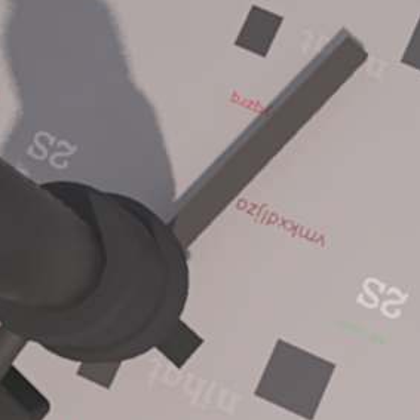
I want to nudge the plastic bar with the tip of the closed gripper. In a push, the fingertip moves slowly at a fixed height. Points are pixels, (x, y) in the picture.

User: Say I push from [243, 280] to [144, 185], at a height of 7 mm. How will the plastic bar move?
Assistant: It slides, and turns clockwise by about 25° (seen from above).
